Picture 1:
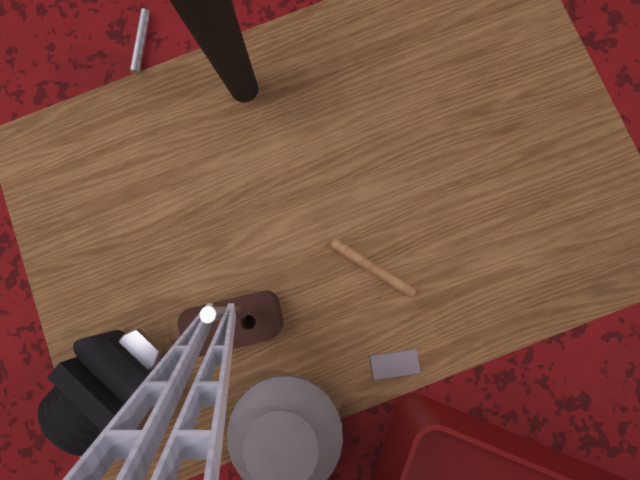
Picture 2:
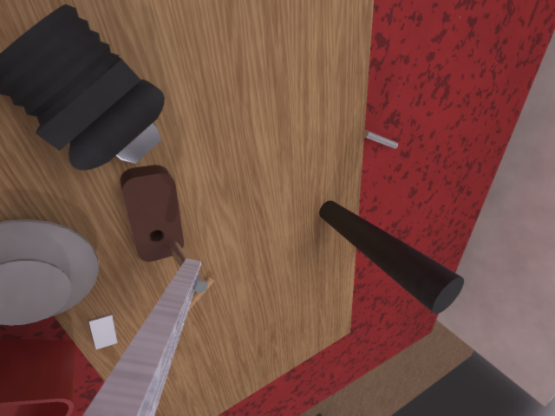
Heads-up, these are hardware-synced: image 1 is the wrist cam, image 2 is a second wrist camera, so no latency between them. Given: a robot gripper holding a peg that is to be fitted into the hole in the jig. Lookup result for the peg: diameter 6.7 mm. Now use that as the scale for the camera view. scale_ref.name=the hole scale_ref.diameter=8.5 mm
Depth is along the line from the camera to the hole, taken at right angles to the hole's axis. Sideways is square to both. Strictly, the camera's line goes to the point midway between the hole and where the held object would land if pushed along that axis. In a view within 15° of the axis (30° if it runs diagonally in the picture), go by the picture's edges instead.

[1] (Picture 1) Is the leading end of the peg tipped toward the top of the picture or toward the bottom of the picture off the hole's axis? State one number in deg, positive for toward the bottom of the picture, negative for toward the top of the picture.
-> 6

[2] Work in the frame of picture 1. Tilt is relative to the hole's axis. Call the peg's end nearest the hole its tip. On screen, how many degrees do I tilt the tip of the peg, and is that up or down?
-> 6°, up

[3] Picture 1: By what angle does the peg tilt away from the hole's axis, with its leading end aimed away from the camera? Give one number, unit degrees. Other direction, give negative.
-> -1
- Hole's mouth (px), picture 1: (248, 322)
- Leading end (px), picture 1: (241, 312)
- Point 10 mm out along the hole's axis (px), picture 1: (243, 324)
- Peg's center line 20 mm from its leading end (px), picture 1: (228, 313)
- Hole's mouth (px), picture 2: (156, 236)
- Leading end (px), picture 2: (173, 246)
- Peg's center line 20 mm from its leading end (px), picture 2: (184, 262)
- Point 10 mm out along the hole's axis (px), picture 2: (159, 244)
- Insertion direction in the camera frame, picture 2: [-0.49, -0.44, 0.76]
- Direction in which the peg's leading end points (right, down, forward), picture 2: [-0.58, -0.37, 0.73]
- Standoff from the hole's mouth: 14 mm
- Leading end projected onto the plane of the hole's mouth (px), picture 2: (168, 235)
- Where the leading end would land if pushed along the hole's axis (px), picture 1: (247, 309)
